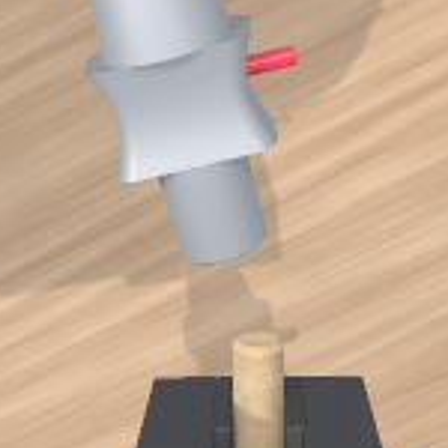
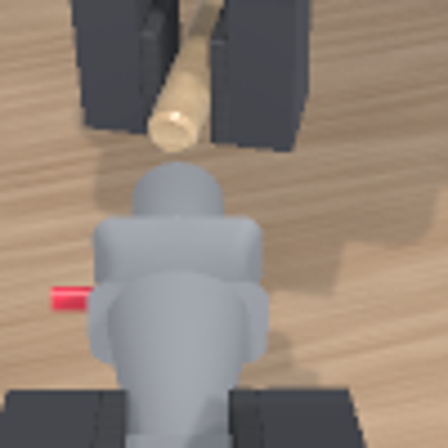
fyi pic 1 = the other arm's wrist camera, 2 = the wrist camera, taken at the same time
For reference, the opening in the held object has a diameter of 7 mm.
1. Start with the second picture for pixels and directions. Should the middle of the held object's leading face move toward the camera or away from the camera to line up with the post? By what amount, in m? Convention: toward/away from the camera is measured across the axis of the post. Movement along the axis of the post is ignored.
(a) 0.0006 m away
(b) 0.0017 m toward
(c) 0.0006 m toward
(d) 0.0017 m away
d
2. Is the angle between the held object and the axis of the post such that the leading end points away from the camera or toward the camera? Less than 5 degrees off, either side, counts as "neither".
away
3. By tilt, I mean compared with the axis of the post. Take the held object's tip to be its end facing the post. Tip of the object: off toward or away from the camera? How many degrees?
Away, 11°
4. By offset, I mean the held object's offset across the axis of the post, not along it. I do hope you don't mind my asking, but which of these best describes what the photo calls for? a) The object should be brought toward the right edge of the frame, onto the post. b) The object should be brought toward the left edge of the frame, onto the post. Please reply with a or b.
b
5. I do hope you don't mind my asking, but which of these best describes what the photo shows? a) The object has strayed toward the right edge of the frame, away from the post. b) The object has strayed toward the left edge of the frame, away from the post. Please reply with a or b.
a
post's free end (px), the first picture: (258, 338)
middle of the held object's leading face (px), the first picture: (224, 242)
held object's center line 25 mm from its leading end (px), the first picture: (166, 41)
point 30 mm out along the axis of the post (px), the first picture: (256, 100)
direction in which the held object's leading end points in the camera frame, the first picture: [0.24, 0.85, 0.47]
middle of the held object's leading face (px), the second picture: (177, 200)
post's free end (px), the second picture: (170, 136)
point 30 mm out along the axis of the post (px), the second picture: (107, 293)
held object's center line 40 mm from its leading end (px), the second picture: (178, 417)
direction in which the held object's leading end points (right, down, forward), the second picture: [-0.01, -0.56, 0.83]
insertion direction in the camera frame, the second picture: [0.22, -0.65, 0.73]
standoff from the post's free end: 0.0130 m
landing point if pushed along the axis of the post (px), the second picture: (201, 137)
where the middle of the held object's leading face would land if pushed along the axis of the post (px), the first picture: (226, 340)
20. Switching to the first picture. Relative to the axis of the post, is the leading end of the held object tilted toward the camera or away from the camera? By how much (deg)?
away, 7 degrees
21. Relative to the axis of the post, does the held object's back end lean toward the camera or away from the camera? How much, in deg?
toward, 7 degrees
